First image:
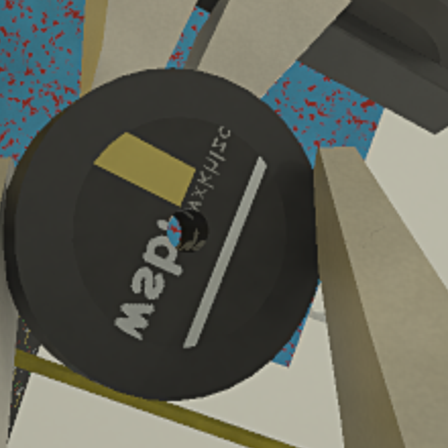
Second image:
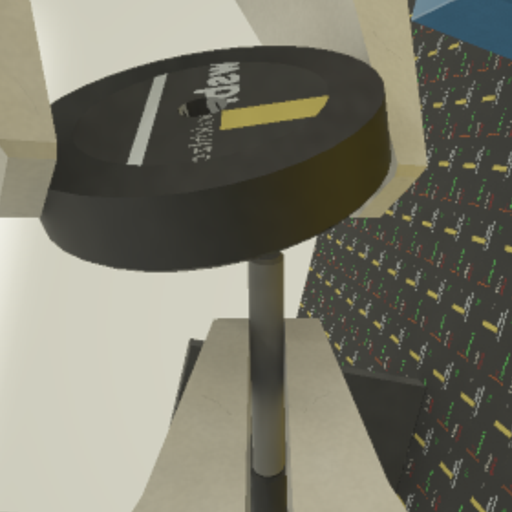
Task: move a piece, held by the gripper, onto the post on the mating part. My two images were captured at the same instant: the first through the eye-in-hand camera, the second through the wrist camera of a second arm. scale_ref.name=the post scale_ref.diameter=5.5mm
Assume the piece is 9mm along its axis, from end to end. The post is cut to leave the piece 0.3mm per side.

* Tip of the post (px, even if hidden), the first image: (103, 246)
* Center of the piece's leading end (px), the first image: (161, 232)
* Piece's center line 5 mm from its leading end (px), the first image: (175, 231)
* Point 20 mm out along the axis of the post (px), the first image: (118, 244)
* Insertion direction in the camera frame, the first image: [-0.35, 0.11, 0.93]
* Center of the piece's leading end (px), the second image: (222, 177)
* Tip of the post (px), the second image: (266, 253)
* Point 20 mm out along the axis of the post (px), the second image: (264, 117)
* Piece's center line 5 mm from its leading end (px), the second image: (212, 141)
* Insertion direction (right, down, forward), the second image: [-0.09, 0.84, 0.54]
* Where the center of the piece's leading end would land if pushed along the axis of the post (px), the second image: (226, 267)
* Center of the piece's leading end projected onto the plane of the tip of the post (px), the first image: (147, 235)

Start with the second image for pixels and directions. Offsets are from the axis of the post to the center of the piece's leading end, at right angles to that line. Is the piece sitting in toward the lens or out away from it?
in

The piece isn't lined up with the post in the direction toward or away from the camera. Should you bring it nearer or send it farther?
Farther

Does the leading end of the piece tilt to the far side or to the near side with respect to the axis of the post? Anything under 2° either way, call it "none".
Far side

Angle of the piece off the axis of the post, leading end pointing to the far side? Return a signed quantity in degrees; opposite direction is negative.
+5

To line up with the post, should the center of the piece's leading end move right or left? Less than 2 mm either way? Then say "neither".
Right

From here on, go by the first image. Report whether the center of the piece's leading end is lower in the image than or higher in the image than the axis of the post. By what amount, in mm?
2 mm higher

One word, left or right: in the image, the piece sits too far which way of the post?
right

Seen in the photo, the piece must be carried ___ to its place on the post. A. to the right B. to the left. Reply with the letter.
B
